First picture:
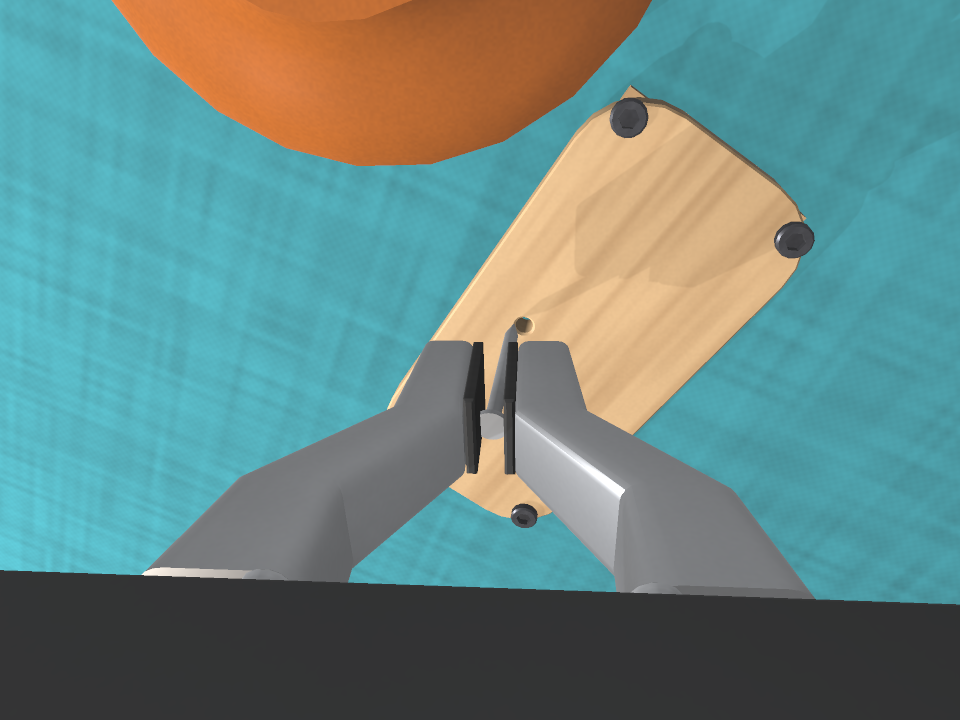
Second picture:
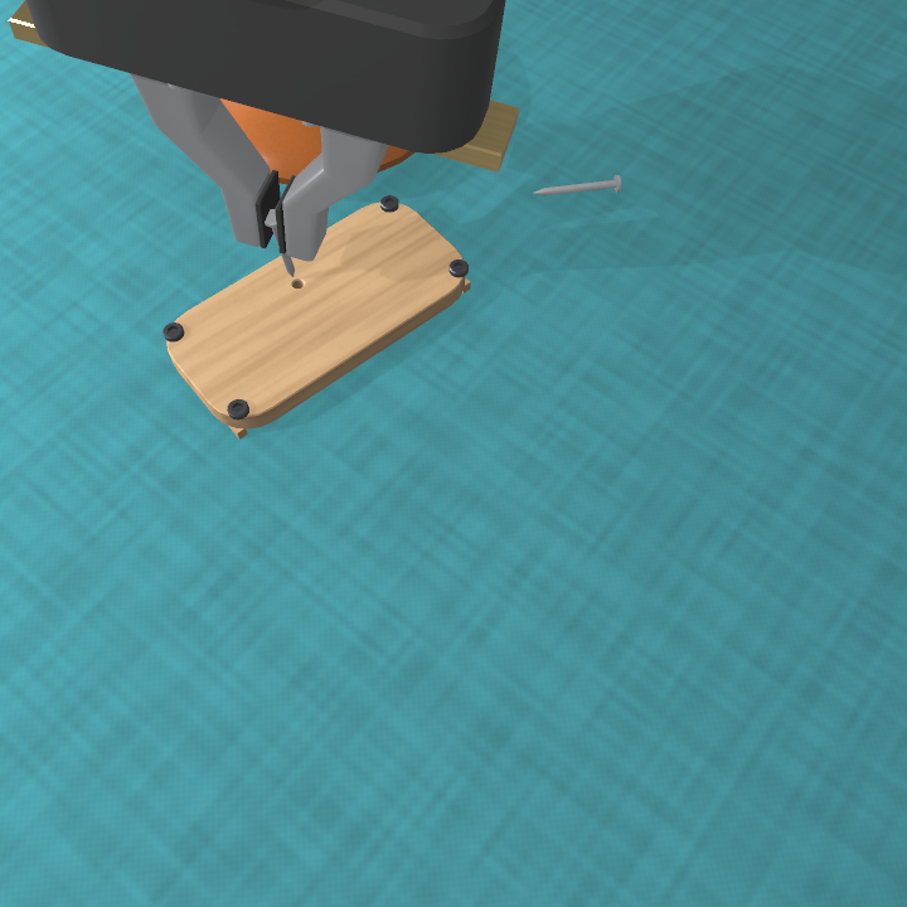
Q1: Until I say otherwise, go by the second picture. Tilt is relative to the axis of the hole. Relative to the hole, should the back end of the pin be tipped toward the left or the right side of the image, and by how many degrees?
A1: Toward the right side, 4 degrees

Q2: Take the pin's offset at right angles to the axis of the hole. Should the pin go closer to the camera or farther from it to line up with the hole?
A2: Closer

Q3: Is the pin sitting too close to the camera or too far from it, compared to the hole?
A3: Too far

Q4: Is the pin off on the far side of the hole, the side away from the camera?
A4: Yes

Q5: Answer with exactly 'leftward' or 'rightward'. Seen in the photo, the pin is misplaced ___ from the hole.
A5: leftward

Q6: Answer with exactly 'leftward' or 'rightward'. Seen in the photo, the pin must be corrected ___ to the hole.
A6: rightward

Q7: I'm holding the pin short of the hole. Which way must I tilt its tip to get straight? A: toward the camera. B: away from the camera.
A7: A
